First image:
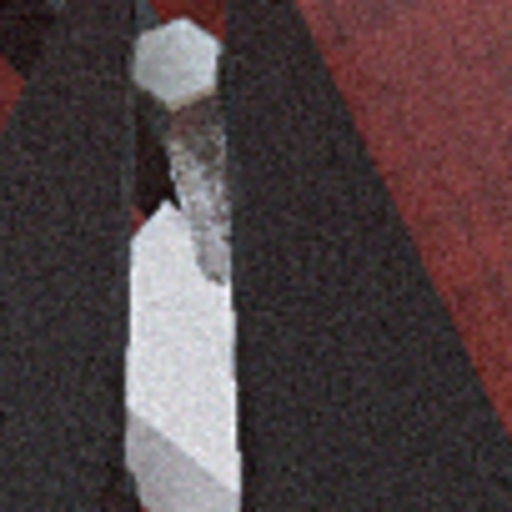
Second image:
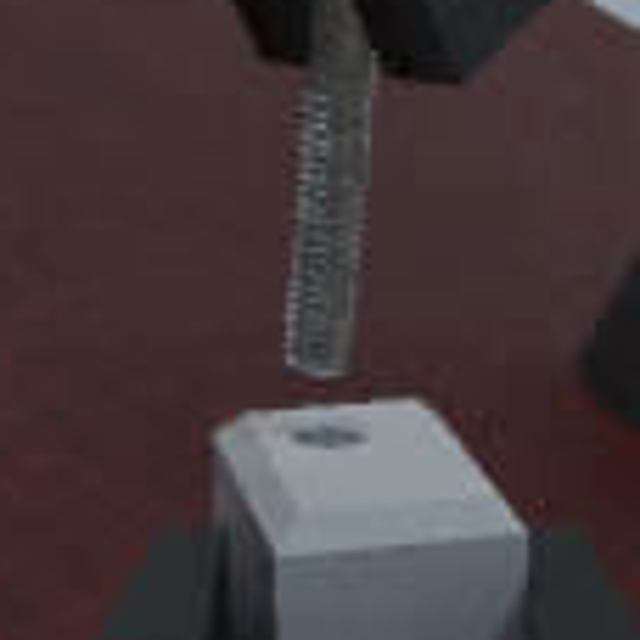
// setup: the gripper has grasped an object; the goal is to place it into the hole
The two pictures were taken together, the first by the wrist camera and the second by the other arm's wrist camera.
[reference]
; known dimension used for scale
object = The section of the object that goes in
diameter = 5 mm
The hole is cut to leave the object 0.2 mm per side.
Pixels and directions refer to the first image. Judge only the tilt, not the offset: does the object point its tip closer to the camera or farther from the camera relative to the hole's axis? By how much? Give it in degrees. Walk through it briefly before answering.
Tip at (222, 261)
30 mm back along its center line: (183, 93)
If it were straight, that would be at (218, 86)
The difference has a component of 5.8 px closer to the camera
At about 10.44 px/mm, that's 5.8 / 10.44 = 0.6 mm
Its back end leans asin(0.6 / 30) = 1° that way, so its tip points farther from the camera
Answer: 1° farther
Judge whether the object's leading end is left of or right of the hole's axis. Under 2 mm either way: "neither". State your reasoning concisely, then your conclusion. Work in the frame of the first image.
Tip at (222, 261), hole at (257, 355)
Gap along the axis ≈ 7.6 mm
Pushed straight in, it lands at (223, 300)
Its miss has a component of 33.8 px left
Scale that way ≈ 10.55 px/mm
Offset = 33.8 / 10.55 = 3.2 mm
Answer: Left
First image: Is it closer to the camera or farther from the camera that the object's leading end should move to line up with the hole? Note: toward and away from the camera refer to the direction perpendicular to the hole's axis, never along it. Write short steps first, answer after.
The first image: tip at (222, 261), hole at (257, 355)
The second image: tip at (316, 364), hole at (328, 432)
Let g be the gap along the axis, d the offset away from the first image's camera, and s the offset to the right in the first image
s ≈ -3.2 mm
In the first image it looks 8.1 mm out along the axis: 0.43 g + 0.9 d + 0.01 s = 8.1
In the second image it looks 4.9 mm out along the axis: 0.94 g - 0.27 d + 0.22 s = 4.9
Solving: g = 7.5 mm, d = 5.4 mm
Answer: Closer
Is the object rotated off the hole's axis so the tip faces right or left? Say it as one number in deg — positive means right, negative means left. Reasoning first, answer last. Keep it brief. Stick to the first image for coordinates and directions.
Tip at (222, 261)
30 mm back along its center line: (183, 93)
If it were straight, that would be at (218, 86)
The difference has a component of 35.5 px left
At about 11.85 px/mm, that's 35.5 / 11.85 = 3.0 mm
Its back end leans asin(3.0 / 30) = 6° that way, so its tip points right
Answer: +6
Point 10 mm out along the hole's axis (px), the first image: (257, 304)
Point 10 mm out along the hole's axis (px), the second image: (327, 307)
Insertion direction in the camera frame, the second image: [0.00, 0.98, 0.21]
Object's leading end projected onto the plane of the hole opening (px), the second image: (316, 461)
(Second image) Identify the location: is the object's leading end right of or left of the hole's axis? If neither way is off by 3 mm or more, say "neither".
neither
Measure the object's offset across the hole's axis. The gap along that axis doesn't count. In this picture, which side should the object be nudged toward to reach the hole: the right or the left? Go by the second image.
It should be nudged toward the right.
